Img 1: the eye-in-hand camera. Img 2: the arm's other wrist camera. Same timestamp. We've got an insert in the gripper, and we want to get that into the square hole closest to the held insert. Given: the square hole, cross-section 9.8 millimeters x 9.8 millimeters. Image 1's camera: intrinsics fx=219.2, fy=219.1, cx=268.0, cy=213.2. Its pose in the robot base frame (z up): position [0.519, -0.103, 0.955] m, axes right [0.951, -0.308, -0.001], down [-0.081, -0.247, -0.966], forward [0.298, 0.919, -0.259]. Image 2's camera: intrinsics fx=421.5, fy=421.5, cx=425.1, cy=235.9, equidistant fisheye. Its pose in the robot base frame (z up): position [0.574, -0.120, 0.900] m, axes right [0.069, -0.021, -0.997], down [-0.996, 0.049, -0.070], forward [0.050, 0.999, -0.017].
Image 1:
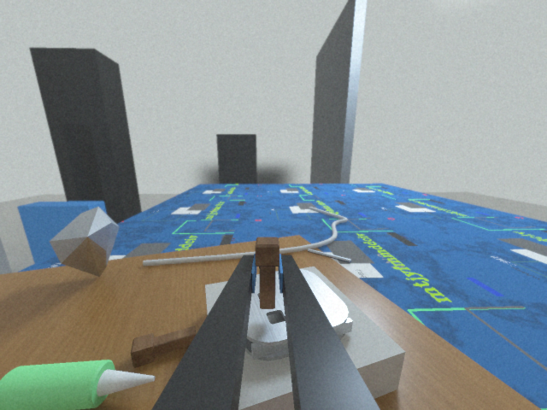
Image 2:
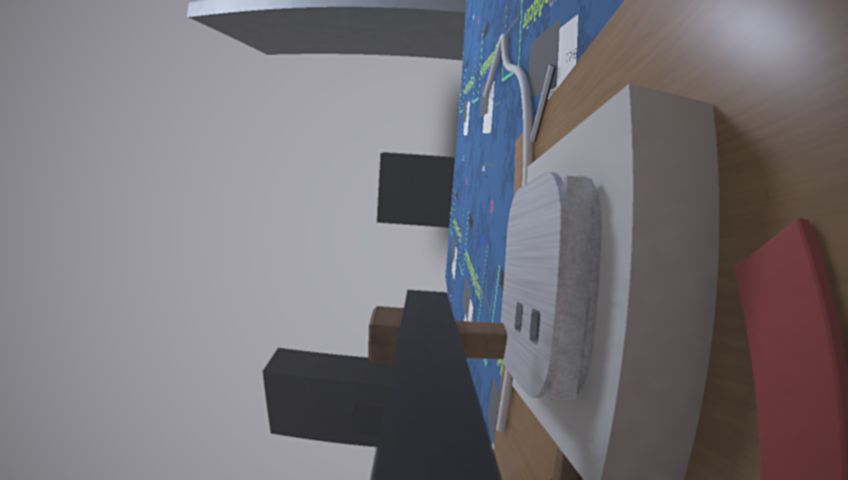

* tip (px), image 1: (267, 304)
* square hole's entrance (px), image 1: (276, 316)
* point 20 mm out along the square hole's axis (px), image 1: (276, 286)
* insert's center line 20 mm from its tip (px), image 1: (267, 272)
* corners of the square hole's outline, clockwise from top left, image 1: (265, 312), (281, 309), (287, 320), (270, 324)
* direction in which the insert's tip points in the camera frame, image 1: [0.00, 0.97, 0.26]
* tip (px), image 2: (503, 340)
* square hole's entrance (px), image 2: (534, 326)
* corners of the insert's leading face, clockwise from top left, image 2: (503, 321), (508, 335), (503, 361), (499, 346)
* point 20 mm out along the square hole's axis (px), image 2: (466, 323)
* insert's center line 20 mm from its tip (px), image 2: (434, 337)
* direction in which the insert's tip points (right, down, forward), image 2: [1.00, 0.07, 0.02]
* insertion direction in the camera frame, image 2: [1.00, 0.07, 0.02]
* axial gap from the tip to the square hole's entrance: 0.87 cm
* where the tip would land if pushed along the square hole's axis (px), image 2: (532, 341)
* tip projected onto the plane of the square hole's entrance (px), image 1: (267, 317)
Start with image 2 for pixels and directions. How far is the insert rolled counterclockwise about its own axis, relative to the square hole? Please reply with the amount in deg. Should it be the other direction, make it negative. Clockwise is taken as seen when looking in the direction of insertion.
-18
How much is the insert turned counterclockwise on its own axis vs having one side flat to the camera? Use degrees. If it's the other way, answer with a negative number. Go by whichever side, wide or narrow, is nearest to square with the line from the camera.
-29
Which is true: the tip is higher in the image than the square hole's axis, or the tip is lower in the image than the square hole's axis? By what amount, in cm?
0.45 cm lower
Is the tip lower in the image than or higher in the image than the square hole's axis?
lower
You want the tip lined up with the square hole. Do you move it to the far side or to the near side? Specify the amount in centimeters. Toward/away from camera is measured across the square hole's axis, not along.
0.20 cm to the near side
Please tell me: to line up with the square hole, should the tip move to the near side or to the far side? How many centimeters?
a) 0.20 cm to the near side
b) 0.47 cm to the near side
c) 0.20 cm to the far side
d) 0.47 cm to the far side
a
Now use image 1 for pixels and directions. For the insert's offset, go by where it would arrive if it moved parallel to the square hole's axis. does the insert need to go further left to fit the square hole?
no
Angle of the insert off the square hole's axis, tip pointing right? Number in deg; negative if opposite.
0
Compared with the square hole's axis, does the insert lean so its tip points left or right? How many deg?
0°
